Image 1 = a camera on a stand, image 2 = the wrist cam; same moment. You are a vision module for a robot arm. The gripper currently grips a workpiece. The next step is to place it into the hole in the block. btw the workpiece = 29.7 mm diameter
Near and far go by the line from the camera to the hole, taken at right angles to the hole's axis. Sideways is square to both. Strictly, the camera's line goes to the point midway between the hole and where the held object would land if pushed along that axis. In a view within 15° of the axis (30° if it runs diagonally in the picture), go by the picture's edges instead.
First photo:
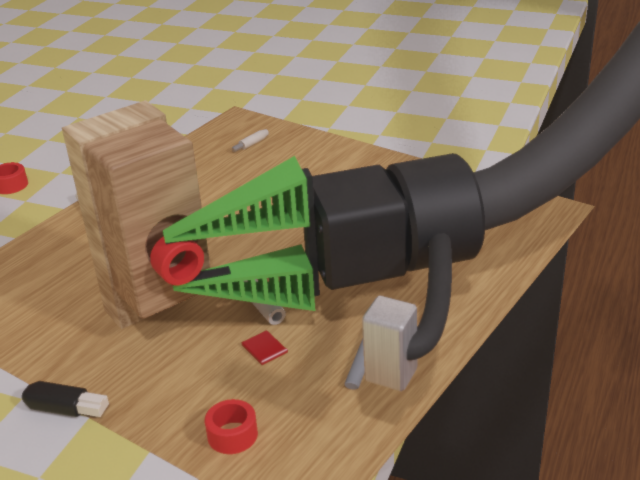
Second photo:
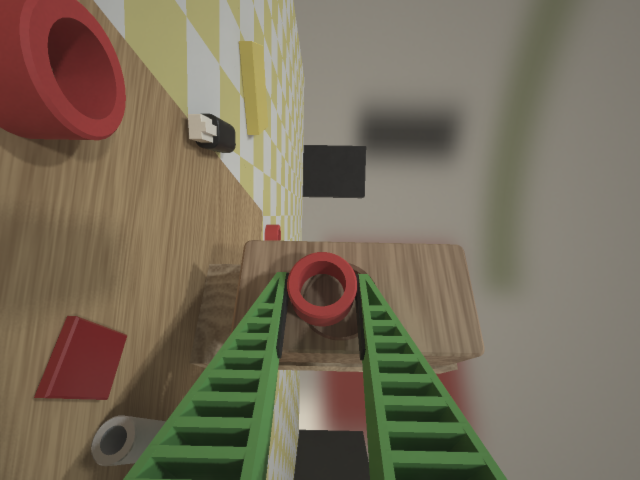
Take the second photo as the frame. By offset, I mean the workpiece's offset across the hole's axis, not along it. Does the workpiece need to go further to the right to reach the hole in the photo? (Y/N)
Y
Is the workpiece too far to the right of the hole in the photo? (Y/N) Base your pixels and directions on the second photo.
N
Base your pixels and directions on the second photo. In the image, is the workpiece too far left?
Yes
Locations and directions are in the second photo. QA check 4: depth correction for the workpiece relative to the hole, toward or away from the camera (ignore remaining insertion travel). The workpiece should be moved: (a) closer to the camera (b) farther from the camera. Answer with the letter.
a
